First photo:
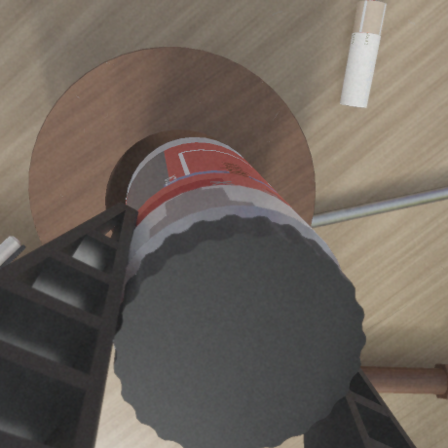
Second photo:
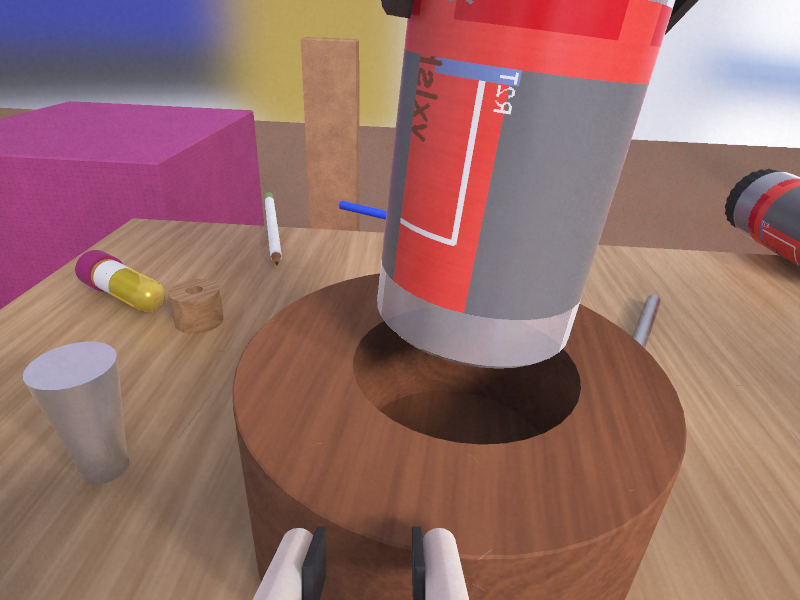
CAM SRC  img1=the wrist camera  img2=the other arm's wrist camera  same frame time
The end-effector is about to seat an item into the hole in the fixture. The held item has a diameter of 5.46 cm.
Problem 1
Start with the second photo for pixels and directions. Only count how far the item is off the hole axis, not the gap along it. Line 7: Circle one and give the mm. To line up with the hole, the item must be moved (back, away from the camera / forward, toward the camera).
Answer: Forward, toward the camera, 7 mm
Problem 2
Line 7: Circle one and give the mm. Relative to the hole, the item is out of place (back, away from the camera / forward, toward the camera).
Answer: Back, away from the camera, 7 mm
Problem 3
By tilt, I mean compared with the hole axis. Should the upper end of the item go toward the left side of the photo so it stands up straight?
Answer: Yes
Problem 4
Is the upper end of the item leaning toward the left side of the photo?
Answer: No
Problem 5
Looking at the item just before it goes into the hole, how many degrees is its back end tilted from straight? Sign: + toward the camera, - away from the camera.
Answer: -2°
